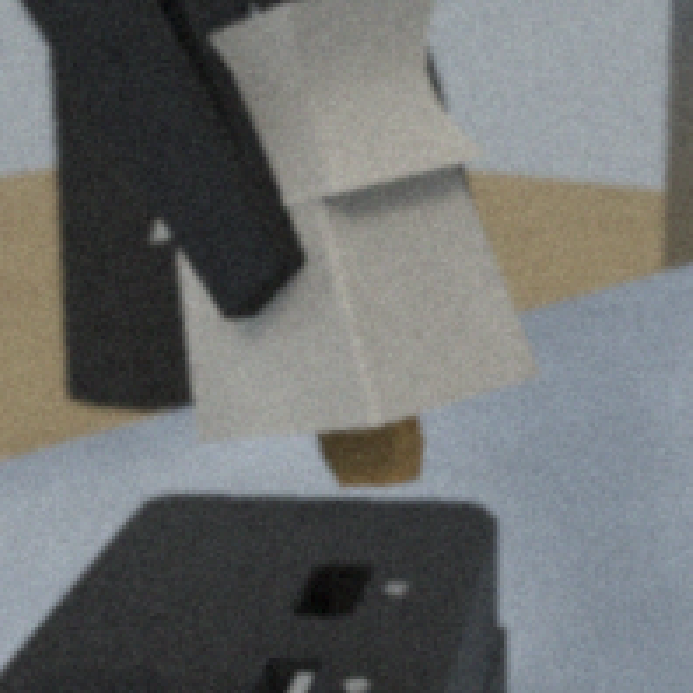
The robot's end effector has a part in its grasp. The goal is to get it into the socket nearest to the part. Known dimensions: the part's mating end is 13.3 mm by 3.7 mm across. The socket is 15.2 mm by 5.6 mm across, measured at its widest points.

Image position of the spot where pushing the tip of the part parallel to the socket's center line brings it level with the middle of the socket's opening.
(382, 601)
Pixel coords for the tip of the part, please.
(380, 482)
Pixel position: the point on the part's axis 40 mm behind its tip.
(269, 34)
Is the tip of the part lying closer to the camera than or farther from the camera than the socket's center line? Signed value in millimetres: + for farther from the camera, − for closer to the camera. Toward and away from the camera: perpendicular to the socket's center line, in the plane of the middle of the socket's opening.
-4
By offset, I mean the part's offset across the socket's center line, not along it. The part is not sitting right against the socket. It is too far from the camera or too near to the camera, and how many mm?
Too near to the camera, by 4 mm.
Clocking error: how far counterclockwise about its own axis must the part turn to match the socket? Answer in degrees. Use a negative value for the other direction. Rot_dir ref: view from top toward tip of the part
-42
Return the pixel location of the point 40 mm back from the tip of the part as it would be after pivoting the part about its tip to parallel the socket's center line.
(371, 20)
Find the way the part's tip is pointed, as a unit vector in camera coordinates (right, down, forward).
[0.24, 0.95, 0.21]
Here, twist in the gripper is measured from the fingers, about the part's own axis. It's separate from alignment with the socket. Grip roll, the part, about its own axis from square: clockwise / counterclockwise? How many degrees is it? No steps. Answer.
clockwise, 8°
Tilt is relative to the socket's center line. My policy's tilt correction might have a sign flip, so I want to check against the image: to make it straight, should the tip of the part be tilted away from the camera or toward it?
The tip should be tilted away from the camera.
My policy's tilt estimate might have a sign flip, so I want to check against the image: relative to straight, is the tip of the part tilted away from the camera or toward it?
The tip is tilted toward the camera.
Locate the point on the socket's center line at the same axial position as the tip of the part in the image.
(330, 470)
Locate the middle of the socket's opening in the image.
(333, 588)
